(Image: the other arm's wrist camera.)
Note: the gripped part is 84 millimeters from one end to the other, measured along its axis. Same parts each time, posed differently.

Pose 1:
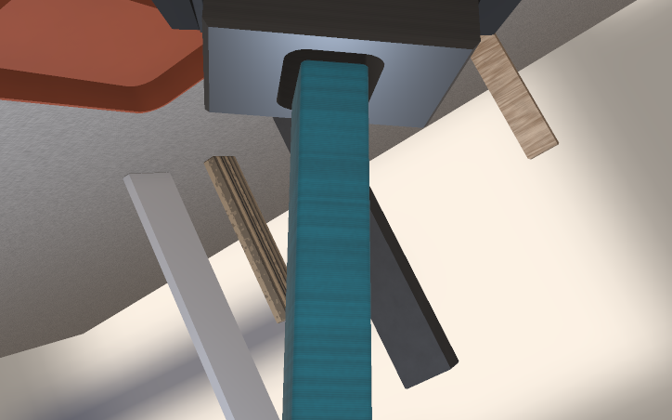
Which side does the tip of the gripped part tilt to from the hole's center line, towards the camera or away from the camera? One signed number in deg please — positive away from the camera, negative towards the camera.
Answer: 0
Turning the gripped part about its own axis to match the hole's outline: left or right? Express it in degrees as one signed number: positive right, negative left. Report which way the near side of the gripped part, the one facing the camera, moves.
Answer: 0
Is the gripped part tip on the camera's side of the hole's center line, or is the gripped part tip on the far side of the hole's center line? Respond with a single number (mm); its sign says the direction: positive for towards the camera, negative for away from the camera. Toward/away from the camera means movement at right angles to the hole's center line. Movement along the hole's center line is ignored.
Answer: 0.9
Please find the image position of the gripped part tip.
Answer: (328, 86)
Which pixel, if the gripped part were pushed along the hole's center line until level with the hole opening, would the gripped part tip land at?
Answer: (328, 82)
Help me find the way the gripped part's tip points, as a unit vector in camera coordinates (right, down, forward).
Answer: [0.01, -0.92, 0.39]
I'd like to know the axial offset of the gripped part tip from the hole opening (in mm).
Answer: 0.8

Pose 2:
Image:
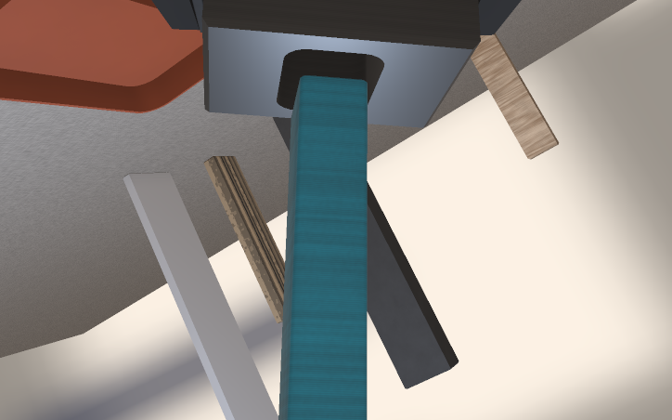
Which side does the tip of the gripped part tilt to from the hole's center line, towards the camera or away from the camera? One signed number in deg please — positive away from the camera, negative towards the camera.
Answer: 0
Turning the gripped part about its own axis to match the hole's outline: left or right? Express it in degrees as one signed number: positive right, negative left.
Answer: 0
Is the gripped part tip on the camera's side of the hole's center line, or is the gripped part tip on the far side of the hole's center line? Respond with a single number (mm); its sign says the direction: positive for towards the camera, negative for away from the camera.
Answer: 0.0
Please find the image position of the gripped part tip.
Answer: (327, 100)
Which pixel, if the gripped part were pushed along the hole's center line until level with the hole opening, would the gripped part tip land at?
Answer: (327, 84)
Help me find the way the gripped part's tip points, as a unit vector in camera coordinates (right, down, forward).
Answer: [0.02, -0.92, 0.38]
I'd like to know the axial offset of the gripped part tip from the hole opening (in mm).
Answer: 3.5

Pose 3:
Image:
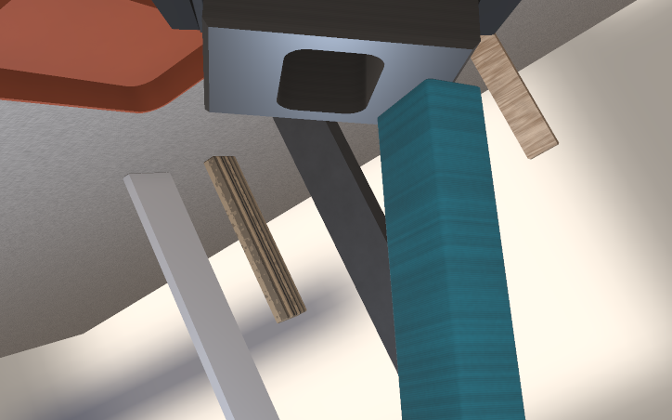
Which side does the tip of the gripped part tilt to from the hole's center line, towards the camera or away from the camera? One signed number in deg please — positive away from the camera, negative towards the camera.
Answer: -1
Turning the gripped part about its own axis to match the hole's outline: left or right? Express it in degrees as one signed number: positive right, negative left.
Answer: -17
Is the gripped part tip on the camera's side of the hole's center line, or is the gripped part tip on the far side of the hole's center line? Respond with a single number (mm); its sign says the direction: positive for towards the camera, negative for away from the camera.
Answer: -3.7
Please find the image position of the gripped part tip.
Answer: (426, 102)
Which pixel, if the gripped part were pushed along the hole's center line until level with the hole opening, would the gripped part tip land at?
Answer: (426, 91)
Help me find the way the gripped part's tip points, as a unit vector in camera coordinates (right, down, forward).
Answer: [-0.05, -0.93, 0.36]
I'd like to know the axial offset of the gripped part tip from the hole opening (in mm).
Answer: 2.5

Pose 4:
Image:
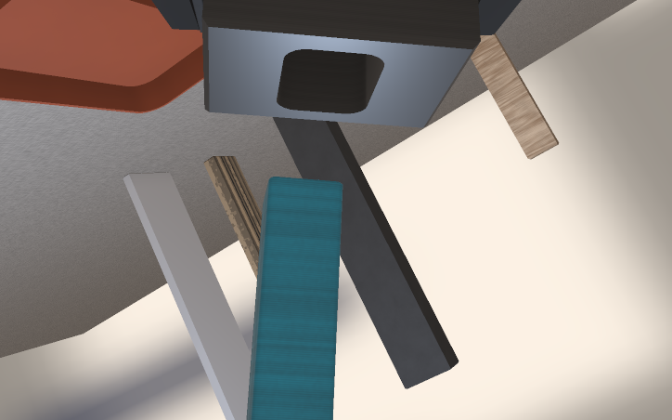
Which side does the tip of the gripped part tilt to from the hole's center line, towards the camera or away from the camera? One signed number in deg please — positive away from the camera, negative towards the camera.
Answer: -4
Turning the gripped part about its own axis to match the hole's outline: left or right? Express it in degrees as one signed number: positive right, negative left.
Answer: 0
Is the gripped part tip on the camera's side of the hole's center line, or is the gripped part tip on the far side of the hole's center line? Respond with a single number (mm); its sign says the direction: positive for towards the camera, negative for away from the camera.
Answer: 4.7
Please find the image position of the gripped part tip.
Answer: (300, 193)
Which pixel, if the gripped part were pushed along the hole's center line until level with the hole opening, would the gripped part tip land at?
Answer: (304, 72)
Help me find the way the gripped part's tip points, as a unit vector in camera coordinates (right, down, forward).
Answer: [0.05, -0.95, 0.32]
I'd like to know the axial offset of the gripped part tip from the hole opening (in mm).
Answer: 24.3

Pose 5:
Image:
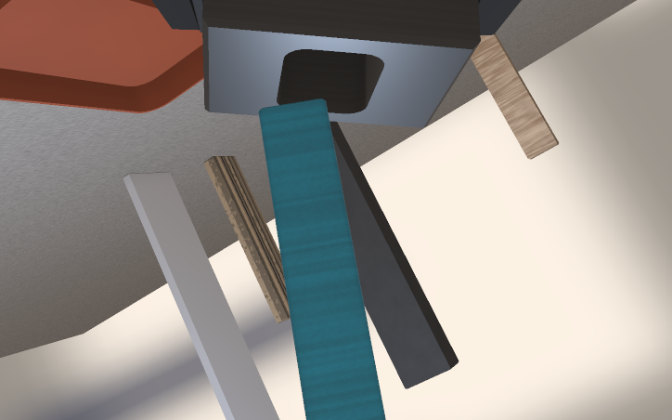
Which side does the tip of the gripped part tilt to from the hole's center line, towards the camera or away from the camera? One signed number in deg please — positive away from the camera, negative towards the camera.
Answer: -2
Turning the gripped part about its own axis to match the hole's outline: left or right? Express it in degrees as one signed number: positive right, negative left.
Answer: 8
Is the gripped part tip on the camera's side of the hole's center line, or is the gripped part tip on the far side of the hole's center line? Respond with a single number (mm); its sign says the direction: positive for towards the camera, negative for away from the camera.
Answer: -1.6
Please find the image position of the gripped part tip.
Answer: (294, 122)
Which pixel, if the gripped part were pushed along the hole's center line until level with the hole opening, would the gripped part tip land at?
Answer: (295, 86)
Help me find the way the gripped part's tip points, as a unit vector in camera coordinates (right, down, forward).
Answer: [-0.17, -0.93, 0.34]
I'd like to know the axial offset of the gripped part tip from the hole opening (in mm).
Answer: 7.8

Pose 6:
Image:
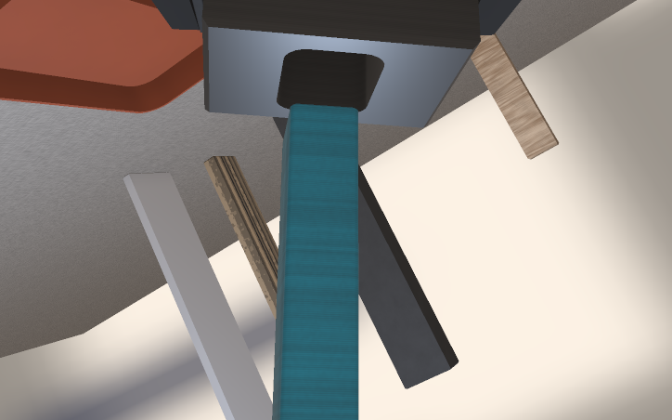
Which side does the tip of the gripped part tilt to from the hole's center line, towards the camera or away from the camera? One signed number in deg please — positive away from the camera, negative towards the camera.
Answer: 0
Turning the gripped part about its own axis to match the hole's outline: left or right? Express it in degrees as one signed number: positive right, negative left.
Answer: 0
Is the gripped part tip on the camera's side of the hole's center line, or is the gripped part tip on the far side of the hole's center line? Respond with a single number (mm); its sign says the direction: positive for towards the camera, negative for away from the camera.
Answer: -1.4
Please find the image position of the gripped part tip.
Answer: (318, 126)
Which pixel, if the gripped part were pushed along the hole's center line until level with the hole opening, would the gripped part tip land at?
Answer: (319, 87)
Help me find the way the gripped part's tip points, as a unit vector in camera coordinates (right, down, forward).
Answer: [0.01, -0.93, 0.38]
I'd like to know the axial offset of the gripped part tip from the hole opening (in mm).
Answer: 8.5

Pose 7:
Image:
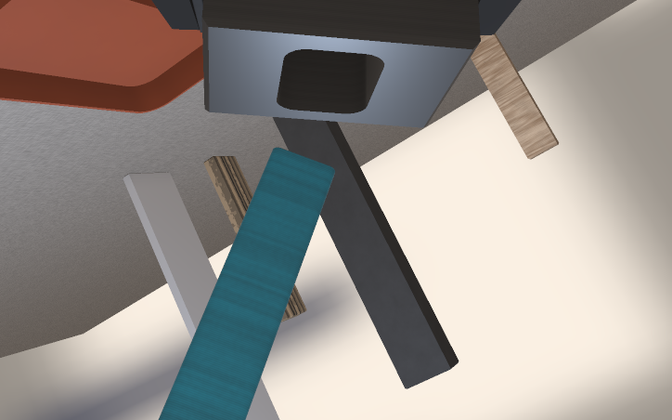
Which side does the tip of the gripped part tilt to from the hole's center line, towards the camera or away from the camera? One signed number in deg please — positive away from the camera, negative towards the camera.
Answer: 11
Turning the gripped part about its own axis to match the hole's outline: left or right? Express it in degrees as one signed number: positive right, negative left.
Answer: -1
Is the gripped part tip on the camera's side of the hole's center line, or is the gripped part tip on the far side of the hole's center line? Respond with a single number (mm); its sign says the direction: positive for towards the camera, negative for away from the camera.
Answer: -8.8
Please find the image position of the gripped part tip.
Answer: (297, 181)
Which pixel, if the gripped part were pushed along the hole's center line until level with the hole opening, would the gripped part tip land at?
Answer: (300, 102)
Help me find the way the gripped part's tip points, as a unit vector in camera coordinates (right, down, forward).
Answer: [0.30, -0.79, 0.53]
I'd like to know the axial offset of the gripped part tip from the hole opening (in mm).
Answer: 17.2

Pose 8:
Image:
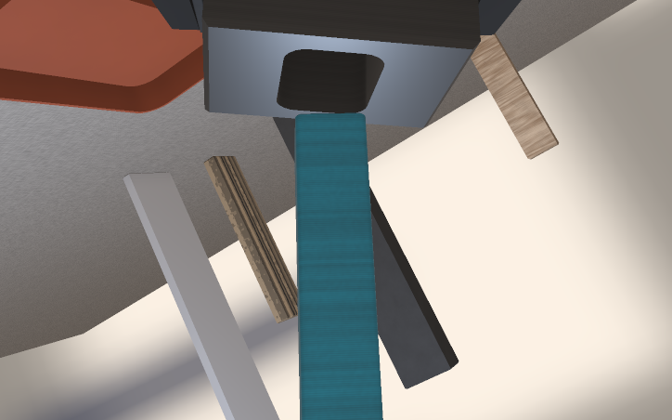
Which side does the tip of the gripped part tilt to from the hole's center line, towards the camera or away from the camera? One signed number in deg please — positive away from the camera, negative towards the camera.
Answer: 0
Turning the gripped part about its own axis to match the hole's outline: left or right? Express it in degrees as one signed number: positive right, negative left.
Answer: 5
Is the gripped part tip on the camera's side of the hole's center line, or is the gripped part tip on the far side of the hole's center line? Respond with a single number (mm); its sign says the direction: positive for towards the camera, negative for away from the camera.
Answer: 1.9
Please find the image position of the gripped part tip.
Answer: (328, 134)
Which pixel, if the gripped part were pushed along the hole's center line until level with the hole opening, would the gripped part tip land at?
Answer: (329, 79)
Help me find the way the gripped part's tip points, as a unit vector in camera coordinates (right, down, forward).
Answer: [-0.03, -0.93, 0.37]
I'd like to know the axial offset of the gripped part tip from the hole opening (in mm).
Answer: 11.5
